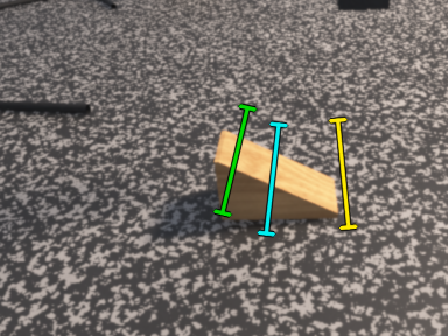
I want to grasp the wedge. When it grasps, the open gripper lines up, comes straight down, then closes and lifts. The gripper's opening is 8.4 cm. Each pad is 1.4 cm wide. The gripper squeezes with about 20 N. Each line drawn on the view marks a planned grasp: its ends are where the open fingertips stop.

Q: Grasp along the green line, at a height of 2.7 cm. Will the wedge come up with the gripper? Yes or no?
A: Yes
